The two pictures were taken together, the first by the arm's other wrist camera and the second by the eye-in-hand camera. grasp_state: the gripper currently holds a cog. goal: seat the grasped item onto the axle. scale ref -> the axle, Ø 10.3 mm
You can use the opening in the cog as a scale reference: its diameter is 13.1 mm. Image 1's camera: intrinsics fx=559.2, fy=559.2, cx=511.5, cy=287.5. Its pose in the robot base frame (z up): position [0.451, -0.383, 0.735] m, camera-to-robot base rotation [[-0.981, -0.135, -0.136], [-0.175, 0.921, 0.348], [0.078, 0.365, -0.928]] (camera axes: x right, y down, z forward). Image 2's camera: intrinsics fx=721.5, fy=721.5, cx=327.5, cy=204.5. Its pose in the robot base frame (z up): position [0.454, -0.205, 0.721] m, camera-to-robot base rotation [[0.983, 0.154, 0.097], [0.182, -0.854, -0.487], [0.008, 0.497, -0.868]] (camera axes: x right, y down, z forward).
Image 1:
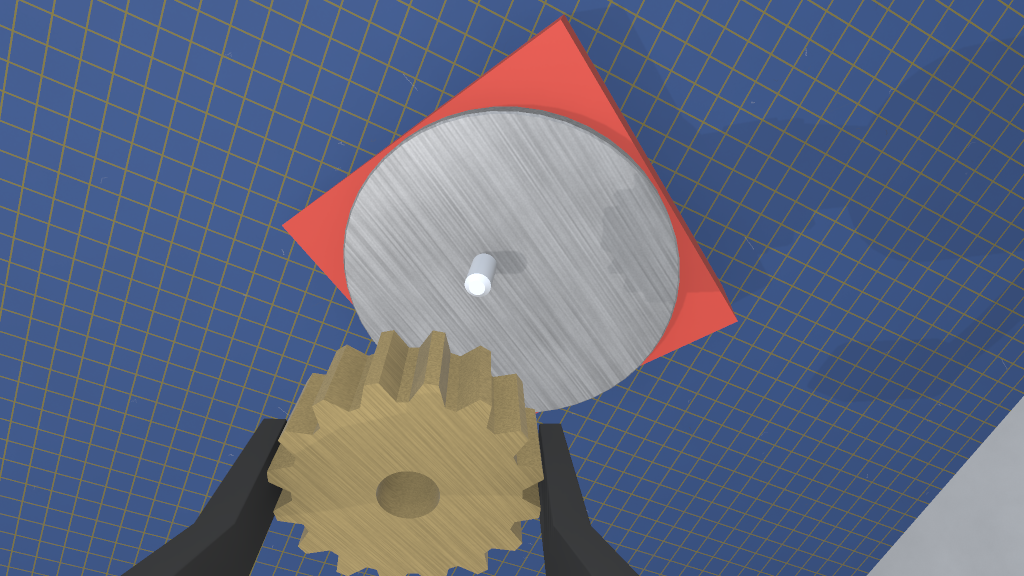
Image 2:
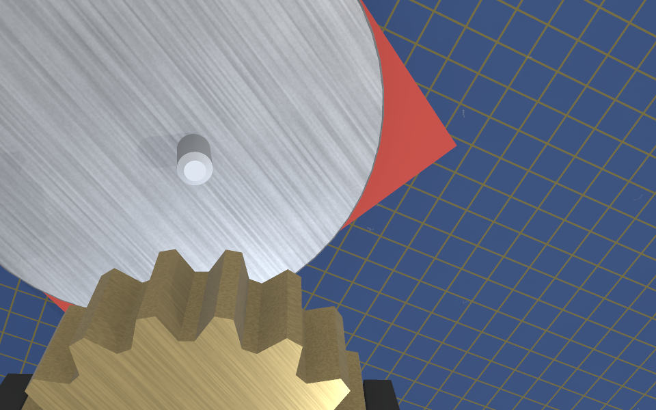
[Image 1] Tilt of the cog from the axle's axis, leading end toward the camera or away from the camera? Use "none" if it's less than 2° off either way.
Away

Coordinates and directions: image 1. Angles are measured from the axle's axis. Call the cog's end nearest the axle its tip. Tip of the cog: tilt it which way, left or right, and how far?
7° to the right

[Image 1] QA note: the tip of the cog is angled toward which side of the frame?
Left

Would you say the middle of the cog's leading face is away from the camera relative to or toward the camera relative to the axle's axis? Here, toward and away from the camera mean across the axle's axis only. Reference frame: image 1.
Toward

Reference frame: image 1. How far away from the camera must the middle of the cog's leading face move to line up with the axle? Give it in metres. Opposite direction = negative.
0.009
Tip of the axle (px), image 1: (477, 287)
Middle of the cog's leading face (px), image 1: (418, 432)
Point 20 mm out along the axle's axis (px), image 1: (468, 314)
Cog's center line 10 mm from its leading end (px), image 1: (413, 462)
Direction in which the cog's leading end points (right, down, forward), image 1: [-0.04, -0.43, 0.90]
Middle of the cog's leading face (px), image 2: (207, 382)
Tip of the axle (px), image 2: (195, 170)
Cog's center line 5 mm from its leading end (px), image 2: (204, 401)
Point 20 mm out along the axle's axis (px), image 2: (196, 196)
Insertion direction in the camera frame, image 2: [-0.19, -0.38, 0.91]
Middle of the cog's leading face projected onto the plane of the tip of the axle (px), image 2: (195, 201)
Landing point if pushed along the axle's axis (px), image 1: (477, 265)
